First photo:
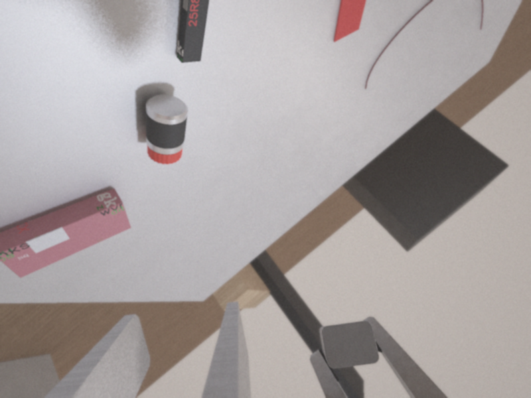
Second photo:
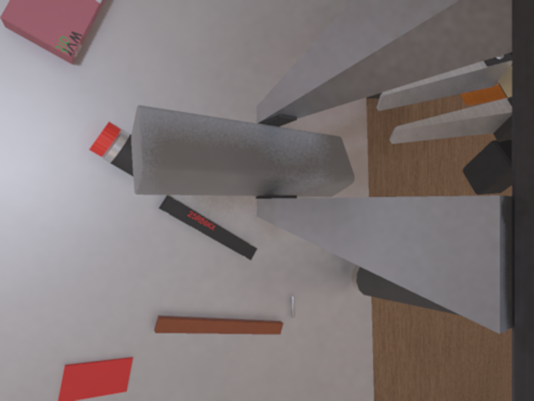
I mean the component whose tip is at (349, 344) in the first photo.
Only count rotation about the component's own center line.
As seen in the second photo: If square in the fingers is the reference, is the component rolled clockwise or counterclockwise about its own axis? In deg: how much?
counterclockwise, 24°
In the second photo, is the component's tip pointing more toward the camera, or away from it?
away
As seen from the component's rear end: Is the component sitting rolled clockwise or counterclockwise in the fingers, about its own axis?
counterclockwise
